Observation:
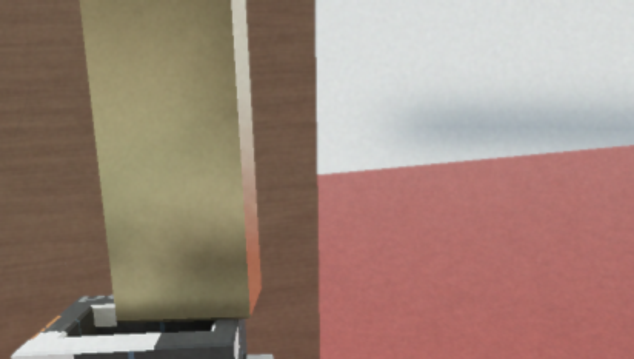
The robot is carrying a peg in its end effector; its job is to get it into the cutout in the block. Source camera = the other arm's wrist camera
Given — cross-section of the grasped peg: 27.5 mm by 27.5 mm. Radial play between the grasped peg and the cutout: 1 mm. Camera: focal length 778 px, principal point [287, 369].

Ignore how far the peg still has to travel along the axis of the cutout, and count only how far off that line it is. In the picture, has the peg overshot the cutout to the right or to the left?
It has overshot to the right.

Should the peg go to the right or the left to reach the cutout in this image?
The left

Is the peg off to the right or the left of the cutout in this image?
The right

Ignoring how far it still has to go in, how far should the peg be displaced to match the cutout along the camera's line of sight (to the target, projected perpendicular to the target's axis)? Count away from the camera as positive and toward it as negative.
-4 mm

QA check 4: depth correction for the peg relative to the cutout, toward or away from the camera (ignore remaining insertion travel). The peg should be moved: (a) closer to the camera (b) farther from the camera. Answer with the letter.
a

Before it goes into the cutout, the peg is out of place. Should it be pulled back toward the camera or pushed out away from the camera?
Pulled back
